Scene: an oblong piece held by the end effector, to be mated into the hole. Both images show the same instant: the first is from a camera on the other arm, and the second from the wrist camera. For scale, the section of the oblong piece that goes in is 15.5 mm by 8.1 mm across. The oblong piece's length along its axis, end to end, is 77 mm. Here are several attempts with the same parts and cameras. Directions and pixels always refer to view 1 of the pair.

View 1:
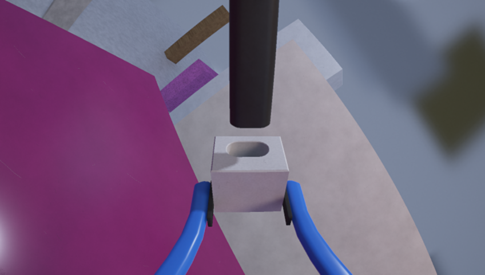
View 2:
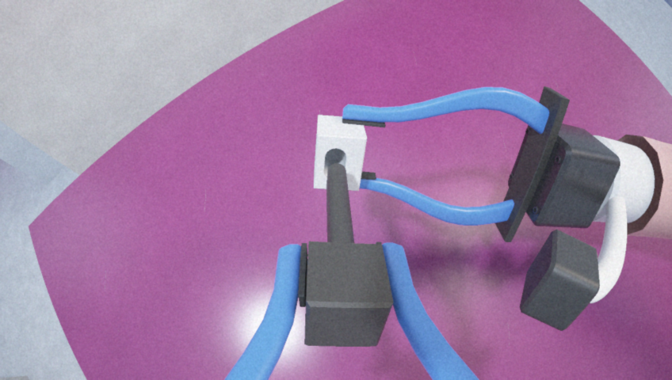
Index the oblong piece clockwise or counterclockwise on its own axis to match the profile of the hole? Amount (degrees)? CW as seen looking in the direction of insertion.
0.0°
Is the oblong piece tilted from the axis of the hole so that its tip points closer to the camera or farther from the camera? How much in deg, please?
0.0°
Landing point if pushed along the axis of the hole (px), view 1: (248, 148)
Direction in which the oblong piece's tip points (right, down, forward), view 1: [-0.02, 0.81, 0.58]

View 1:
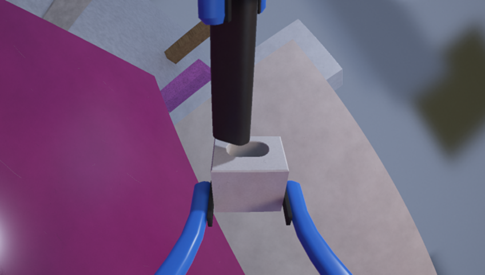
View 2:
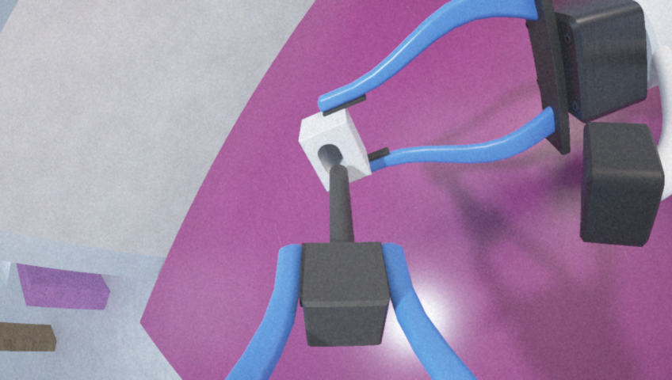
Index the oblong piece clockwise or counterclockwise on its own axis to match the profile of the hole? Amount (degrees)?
Counterclockwise, 24.3°
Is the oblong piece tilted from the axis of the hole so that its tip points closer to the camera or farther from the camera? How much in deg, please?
Closer, 0.3°
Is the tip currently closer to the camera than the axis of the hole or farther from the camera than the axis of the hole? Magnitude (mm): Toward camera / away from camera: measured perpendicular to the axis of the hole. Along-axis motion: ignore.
Farther, 0.2 mm
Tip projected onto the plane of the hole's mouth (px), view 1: (231, 148)
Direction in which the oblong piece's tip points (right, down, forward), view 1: [-0.03, 0.82, 0.58]

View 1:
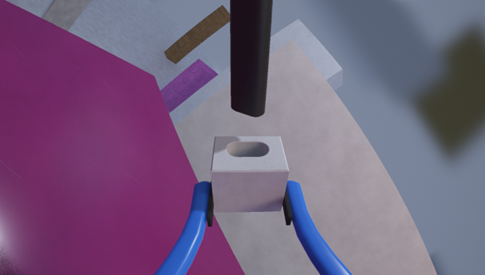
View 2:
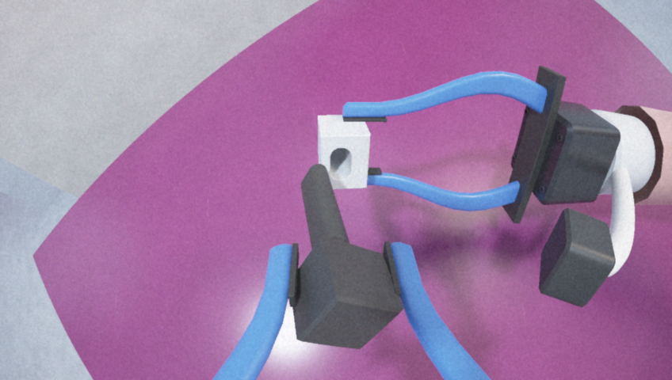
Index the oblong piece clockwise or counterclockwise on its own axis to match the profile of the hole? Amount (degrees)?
Counterclockwise, 30.2°
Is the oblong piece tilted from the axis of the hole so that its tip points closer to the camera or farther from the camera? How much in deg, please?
Farther, 4.8°
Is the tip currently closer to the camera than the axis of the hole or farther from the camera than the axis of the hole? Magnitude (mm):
Farther, 13.2 mm
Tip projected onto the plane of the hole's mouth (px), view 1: (246, 130)
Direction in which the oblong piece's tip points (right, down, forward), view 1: [-0.02, 0.76, 0.65]

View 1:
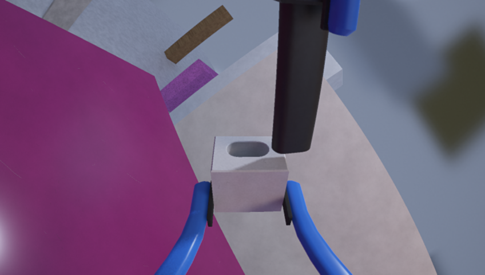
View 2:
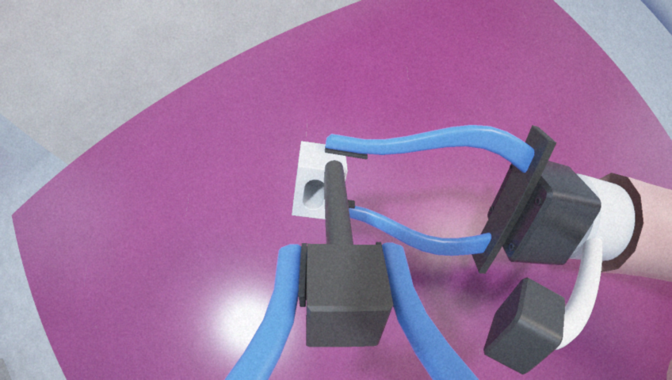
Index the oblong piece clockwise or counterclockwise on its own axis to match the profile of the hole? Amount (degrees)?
Clockwise, 5.5°
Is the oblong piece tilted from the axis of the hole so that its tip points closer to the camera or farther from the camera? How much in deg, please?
Farther, 1.7°
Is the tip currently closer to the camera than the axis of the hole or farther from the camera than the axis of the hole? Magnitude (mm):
Closer, 3.5 mm
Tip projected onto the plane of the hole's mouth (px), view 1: (289, 158)
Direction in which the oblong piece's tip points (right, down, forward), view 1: [0.01, 0.80, 0.60]
